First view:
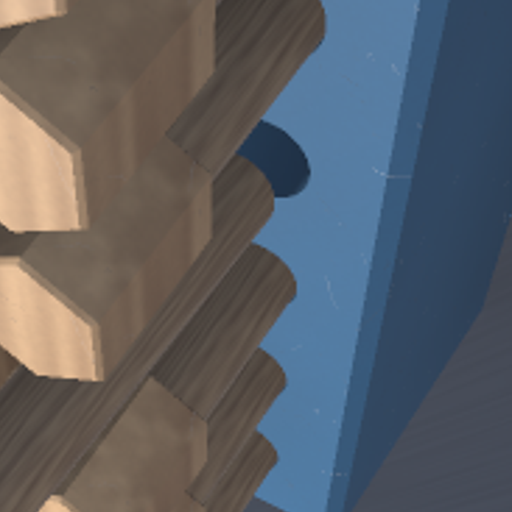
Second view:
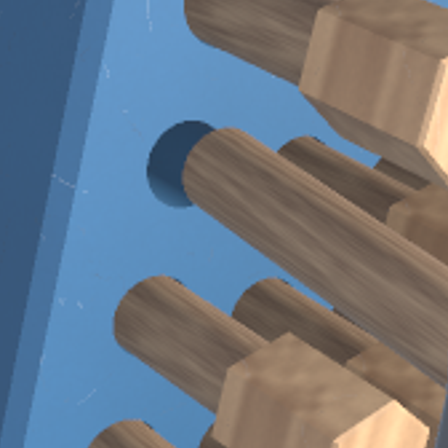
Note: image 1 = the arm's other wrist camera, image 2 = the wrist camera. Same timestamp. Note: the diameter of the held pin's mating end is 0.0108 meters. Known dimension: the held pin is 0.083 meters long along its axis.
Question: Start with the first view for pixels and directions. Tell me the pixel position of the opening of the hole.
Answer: (264, 158)
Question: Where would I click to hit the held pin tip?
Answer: (231, 189)
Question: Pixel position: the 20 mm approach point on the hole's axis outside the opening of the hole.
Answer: (170, 283)
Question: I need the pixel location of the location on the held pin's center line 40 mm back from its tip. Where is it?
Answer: (30, 435)
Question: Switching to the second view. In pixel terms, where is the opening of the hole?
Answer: (187, 164)
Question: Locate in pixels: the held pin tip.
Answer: (221, 169)
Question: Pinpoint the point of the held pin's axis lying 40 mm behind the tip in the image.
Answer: (437, 320)
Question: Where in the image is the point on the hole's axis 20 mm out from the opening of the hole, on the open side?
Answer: (288, 222)
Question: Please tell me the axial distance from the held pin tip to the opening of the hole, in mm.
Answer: 4.7 mm
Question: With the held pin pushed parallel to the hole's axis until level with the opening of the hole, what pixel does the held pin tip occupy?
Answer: (199, 156)
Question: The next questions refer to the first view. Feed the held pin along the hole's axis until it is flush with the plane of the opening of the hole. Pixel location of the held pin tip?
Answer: (252, 161)
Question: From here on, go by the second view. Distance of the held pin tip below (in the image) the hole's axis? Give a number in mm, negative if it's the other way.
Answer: -1.6
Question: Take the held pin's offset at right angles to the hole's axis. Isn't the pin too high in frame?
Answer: Yes
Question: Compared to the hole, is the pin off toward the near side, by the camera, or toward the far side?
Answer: Toward the far side, 1.0 mm.
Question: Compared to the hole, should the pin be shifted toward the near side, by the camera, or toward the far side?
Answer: Toward the near side, 1.0 mm.
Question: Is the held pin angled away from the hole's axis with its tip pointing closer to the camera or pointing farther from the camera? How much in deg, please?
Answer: closer, 1°
